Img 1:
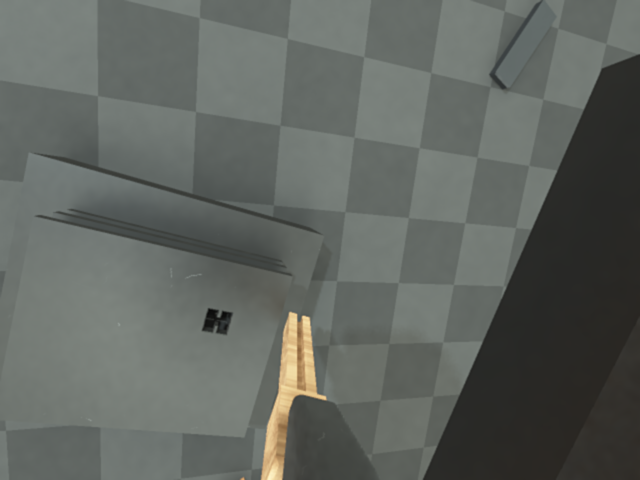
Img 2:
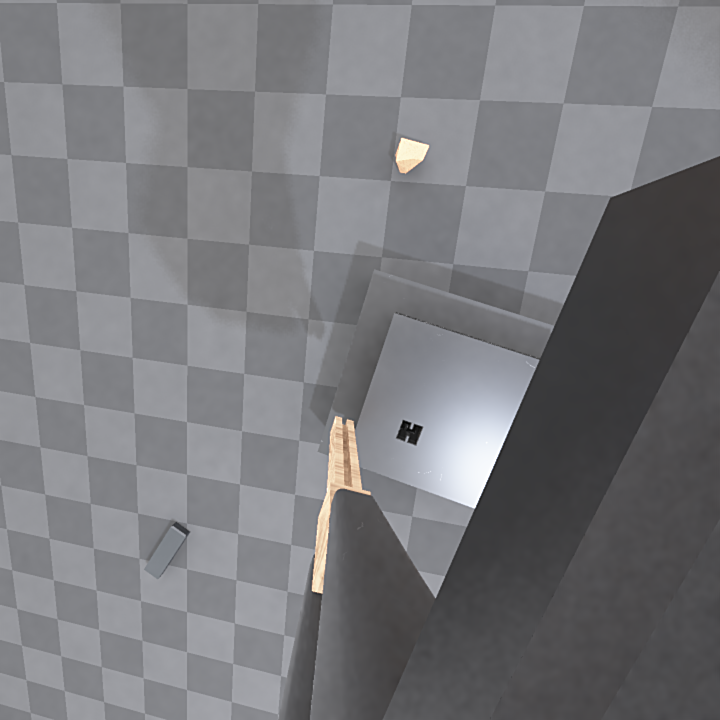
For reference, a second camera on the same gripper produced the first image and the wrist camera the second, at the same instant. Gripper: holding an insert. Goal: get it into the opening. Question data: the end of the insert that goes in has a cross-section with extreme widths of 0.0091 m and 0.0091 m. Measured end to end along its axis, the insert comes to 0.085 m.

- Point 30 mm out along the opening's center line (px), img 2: (411, 463)
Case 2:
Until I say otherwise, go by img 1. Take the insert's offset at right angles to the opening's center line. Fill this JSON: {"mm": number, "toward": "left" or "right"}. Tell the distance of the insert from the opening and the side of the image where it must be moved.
{"mm": 32.8, "toward": "left"}
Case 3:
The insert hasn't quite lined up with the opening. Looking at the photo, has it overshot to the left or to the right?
It has overshot to the right.
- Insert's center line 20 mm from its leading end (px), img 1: (296, 344)
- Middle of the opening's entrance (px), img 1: (217, 322)
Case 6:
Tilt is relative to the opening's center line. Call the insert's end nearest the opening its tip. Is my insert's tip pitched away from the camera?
Yes.
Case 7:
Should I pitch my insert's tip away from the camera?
No.
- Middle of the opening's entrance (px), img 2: (409, 432)
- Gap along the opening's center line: 3.9 mm
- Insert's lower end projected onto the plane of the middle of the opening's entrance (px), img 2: (343, 423)
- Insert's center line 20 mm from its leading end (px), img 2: (342, 445)
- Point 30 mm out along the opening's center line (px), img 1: (215, 356)
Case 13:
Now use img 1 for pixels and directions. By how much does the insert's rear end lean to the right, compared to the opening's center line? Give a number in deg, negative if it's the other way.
-11
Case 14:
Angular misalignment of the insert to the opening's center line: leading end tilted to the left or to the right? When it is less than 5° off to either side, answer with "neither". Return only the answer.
Right
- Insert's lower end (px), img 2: (341, 426)
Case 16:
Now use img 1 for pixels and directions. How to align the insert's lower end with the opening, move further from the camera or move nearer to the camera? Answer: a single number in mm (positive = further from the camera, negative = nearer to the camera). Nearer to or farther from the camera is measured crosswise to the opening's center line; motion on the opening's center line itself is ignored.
-8.8
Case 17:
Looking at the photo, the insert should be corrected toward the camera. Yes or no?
Yes
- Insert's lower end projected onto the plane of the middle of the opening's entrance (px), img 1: (294, 320)
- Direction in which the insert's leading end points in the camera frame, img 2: [-0.07, -0.19, 0.98]
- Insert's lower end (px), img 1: (296, 323)
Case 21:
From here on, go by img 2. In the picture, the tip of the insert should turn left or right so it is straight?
right
